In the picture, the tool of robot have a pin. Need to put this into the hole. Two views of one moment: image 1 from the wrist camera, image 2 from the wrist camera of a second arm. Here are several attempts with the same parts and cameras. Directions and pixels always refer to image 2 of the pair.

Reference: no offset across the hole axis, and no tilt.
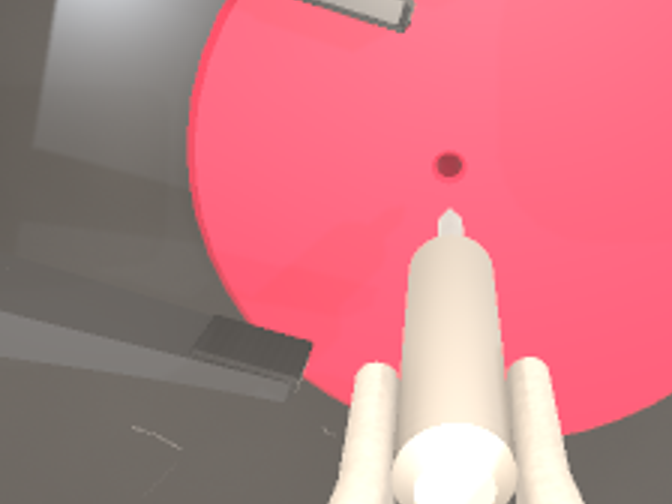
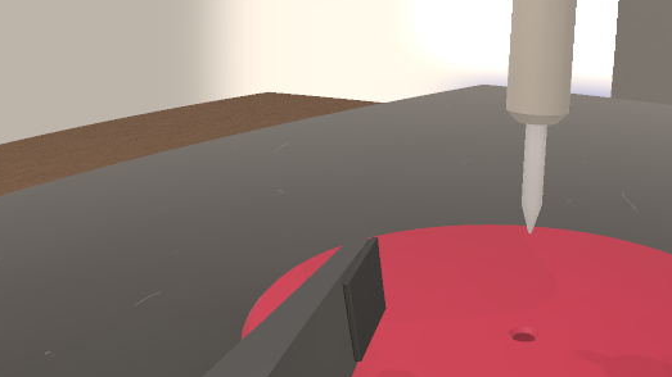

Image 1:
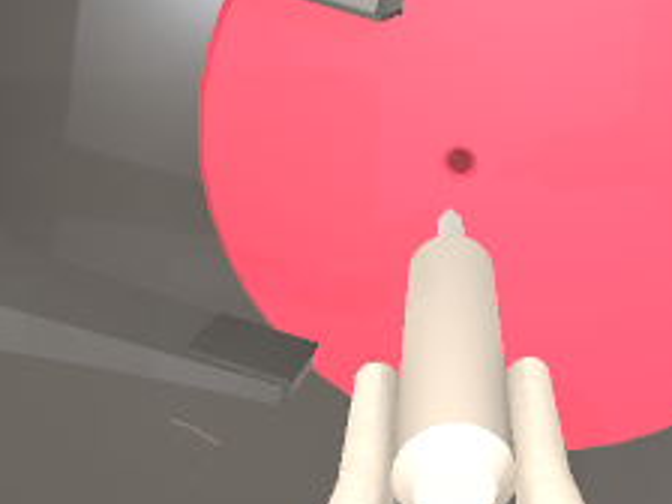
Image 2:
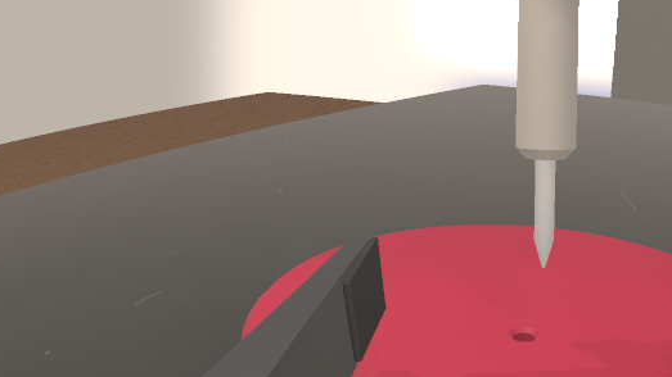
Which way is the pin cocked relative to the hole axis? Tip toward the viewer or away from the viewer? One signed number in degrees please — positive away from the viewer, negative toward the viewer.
-7

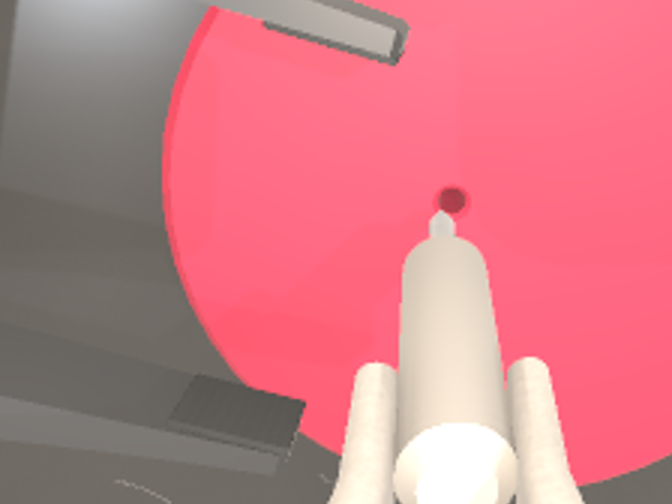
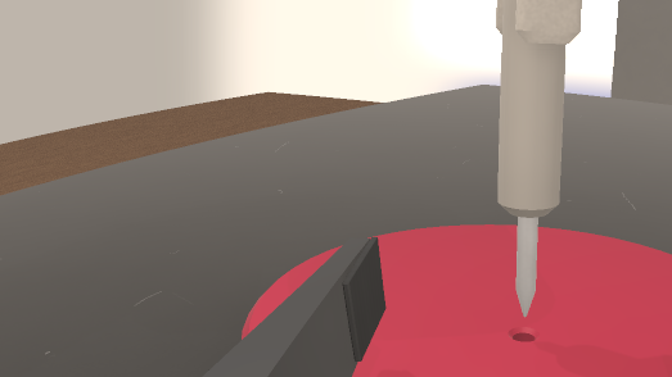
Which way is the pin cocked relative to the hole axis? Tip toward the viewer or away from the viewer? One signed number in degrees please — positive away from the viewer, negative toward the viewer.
-1
